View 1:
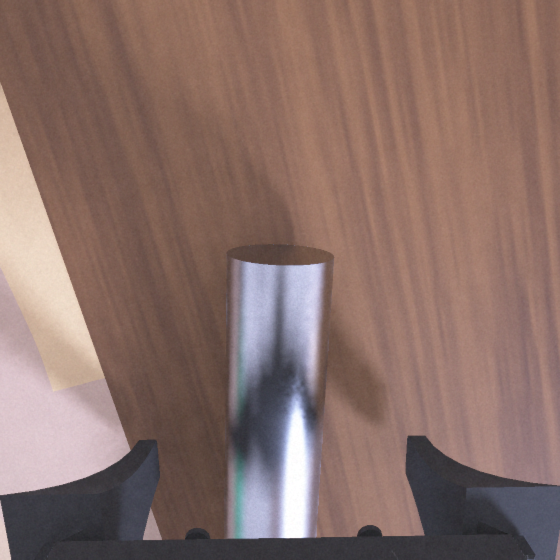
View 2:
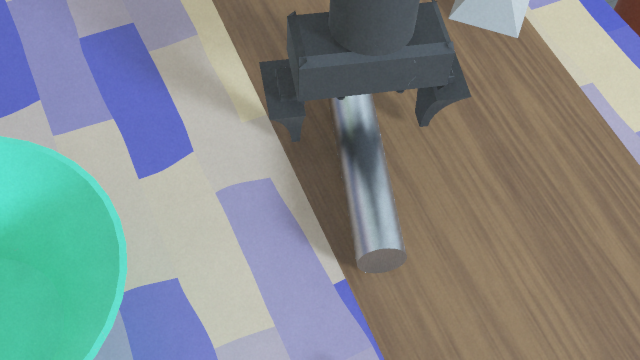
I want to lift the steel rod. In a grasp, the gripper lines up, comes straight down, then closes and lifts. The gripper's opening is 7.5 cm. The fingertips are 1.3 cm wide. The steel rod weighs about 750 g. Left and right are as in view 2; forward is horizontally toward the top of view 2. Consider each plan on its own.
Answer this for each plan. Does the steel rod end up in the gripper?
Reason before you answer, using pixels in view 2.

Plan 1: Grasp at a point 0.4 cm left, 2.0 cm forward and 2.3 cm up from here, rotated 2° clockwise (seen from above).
Open fingertips: (292, 81) and (413, 72)
Their height above the table: 3.0 cm
Way in: clear.
Between the pads: nothing. They close 0.2 cm short of it.
Answer: No.

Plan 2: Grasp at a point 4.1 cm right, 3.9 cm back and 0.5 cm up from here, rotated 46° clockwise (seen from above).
Open fingertips: (376, 144) and (485, 207)
Their height above the table: 1.2 cm
Way in: a finger hits the steel rod at (368, 131).
Answer: No.

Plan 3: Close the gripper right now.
Open fingertips: (298, 133) and (417, 119)
Their height above the table: 0.7 cm
Way in: clear.
The fingers overlap it by 2.1 cm from their tips.
Width at the pads: 2.7 cm
Once gripped, the pads press on it head-on.
Weight: about 750 g
Center of mass: (358, 142), 1.8 cm horizontally from the middle of where it's gripped
The pads can hold that.
Answer: Yes.
